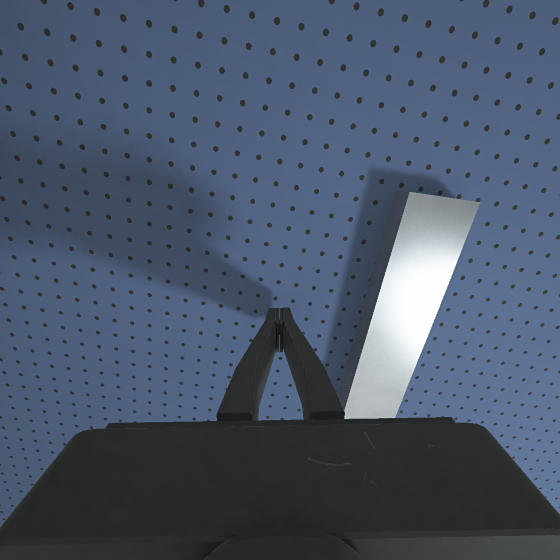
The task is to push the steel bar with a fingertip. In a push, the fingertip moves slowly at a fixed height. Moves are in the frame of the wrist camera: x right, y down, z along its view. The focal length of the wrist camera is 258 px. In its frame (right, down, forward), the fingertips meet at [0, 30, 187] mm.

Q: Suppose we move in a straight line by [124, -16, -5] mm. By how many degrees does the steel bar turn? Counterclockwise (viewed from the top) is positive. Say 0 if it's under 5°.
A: -35

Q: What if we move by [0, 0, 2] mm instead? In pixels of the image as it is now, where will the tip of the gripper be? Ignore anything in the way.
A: [279, 321]
